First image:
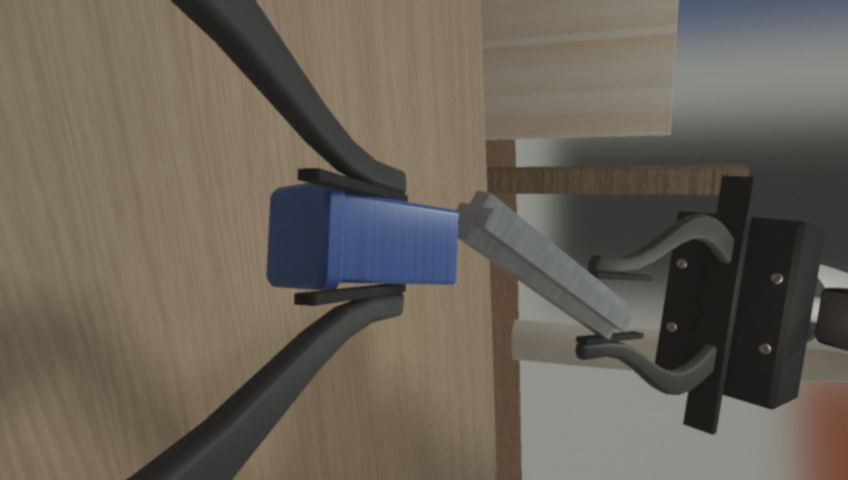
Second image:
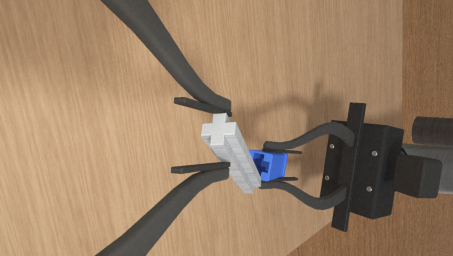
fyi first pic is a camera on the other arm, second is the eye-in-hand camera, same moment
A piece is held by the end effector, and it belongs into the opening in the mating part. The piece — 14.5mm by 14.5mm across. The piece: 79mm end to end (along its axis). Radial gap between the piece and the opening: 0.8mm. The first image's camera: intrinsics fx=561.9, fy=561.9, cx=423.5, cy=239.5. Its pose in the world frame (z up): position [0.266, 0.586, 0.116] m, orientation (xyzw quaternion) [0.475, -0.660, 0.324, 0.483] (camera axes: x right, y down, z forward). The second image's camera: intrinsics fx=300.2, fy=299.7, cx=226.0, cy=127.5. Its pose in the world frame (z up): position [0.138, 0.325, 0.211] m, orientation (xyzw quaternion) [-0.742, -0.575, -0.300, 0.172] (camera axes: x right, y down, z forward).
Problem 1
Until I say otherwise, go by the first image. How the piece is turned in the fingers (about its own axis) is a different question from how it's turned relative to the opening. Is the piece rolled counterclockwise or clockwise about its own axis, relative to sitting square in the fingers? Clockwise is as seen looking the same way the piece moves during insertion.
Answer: Counterclockwise

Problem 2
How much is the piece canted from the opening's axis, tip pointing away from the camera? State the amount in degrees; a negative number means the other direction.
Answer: 8.3

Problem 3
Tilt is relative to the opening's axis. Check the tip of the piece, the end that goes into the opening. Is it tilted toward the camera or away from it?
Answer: Away from it

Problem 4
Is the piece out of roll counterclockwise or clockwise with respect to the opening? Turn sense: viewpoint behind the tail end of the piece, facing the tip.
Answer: Counterclockwise

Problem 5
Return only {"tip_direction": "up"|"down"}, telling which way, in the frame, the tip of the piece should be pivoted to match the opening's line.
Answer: {"tip_direction": "down"}

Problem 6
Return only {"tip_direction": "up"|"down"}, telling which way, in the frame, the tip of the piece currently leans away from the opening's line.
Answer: {"tip_direction": "up"}

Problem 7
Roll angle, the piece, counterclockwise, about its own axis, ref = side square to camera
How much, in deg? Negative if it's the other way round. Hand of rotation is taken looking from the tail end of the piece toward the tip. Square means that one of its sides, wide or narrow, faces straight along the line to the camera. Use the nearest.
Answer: -16.0
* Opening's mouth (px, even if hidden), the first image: x=430, y=247
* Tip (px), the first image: x=470, y=213
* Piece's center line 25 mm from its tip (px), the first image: x=523, y=252
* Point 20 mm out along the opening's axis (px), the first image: x=478, y=251
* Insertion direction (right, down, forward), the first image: [-0.69, -0.07, -0.72]
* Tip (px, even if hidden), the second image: x=249, y=182
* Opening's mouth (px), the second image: x=257, y=165
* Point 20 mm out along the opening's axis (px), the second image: x=247, y=166
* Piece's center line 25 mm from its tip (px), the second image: x=242, y=170
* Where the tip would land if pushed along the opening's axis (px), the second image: x=256, y=180
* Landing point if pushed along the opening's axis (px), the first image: x=435, y=207

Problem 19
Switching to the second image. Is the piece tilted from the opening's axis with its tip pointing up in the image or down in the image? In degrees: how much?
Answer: 18.9° down

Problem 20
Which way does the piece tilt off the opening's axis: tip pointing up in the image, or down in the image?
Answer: Down
